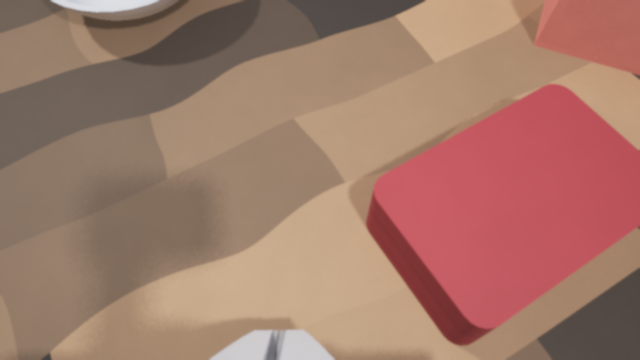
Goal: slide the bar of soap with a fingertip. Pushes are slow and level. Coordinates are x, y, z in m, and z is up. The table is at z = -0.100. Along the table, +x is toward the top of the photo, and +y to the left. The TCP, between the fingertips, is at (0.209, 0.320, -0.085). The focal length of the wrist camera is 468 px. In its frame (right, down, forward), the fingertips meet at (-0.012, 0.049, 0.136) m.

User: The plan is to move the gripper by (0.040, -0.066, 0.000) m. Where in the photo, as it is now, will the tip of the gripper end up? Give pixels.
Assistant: (481, 224)

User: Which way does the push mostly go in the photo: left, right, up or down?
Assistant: right

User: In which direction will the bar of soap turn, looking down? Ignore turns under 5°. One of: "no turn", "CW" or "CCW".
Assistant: no turn

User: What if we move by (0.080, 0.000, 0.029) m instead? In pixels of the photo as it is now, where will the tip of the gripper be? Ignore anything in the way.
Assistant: (284, 73)

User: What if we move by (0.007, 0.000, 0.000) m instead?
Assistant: (279, 324)
